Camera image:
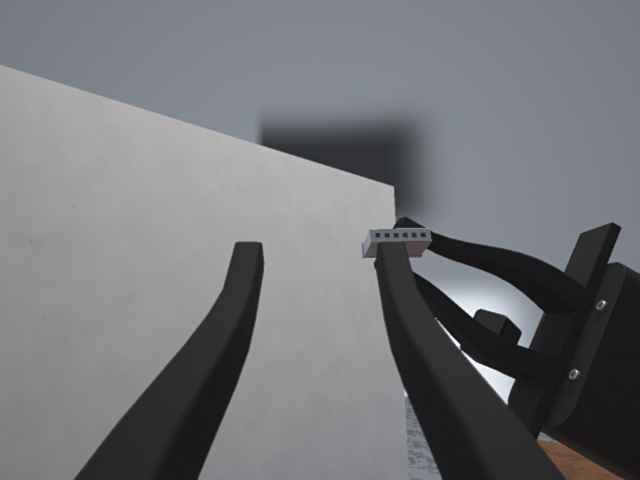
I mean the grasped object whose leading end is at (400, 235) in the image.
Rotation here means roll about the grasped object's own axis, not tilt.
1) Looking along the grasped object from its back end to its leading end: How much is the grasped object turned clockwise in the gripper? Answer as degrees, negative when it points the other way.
32
